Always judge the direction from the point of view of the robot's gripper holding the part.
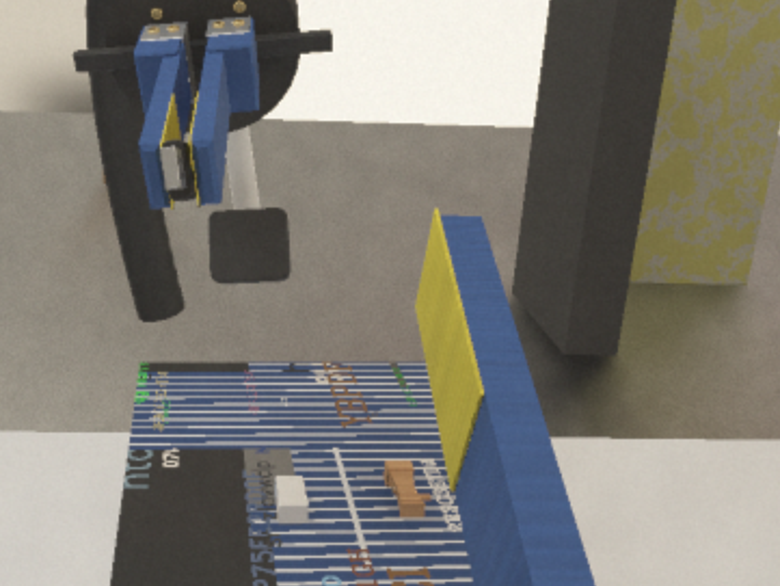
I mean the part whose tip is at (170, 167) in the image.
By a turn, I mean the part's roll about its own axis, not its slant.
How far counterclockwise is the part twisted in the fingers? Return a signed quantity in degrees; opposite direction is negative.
-5
